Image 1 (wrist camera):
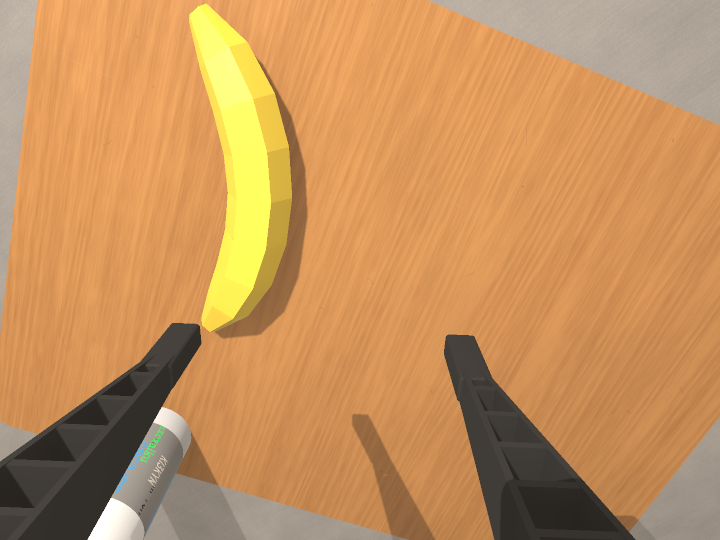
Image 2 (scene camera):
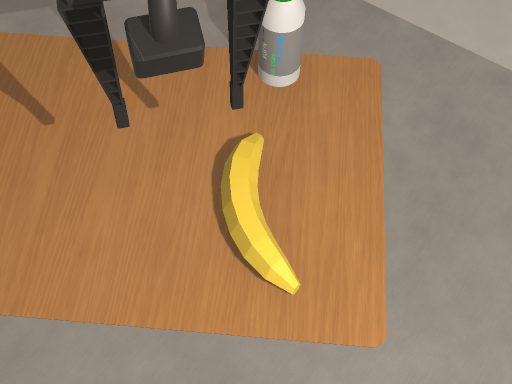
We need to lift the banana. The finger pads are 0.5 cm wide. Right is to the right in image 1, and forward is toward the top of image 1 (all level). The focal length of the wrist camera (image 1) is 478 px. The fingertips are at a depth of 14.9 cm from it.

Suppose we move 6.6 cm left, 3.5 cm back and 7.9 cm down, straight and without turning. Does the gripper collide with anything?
No

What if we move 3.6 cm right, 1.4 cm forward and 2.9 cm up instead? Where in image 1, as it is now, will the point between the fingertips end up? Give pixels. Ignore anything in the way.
[456, 349]

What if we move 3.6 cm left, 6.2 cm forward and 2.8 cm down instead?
[211, 125]
